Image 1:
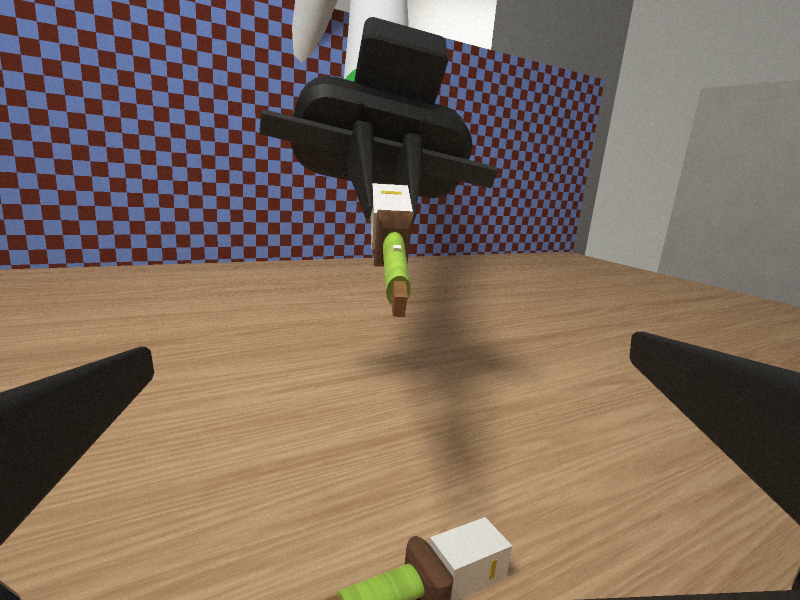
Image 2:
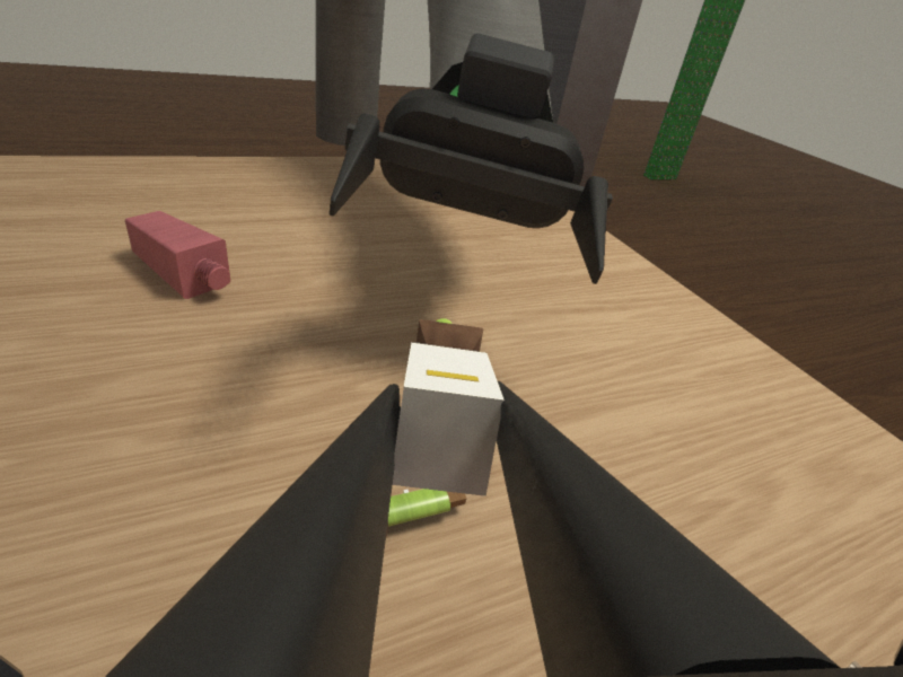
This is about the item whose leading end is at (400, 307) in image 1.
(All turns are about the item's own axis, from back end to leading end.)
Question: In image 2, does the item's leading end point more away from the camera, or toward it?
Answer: away
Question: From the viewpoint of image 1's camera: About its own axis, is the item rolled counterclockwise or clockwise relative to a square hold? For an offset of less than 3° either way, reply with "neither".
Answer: counterclockwise
